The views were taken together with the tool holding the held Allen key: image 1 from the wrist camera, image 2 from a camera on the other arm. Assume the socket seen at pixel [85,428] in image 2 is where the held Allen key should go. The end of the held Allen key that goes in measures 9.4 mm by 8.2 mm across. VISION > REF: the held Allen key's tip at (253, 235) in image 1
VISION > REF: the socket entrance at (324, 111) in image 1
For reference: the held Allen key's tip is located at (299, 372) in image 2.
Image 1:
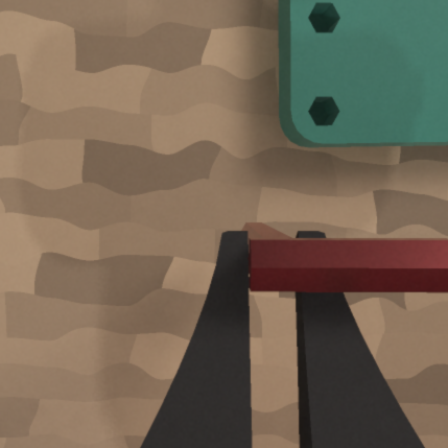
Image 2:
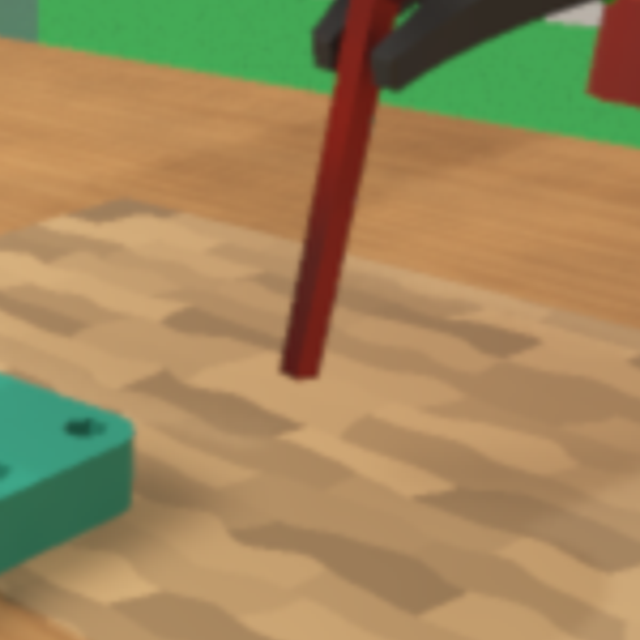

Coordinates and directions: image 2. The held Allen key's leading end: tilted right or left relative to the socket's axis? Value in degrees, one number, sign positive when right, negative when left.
-4.4

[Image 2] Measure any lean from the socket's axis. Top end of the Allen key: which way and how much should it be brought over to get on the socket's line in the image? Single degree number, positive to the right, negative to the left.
-4.4°

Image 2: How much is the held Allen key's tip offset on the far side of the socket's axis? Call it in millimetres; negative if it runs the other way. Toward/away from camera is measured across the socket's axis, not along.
15

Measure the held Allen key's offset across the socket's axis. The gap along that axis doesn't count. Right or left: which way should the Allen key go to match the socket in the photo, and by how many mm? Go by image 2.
Left, 42 mm

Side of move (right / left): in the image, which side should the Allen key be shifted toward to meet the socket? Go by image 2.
Left

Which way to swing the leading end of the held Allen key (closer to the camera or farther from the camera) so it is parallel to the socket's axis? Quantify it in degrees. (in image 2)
Closer, 5.9°

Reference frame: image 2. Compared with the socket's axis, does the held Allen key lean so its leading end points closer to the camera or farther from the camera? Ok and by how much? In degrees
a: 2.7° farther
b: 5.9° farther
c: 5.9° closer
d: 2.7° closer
b
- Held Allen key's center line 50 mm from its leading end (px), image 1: (266, 249)
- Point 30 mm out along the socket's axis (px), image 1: (360, 94)
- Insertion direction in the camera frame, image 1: [-0.09, -0.11, 0.99]
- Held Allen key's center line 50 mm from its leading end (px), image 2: (349, 127)
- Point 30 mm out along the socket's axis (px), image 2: (89, 285)
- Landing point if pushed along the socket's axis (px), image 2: (295, 404)
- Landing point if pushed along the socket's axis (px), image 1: (249, 233)
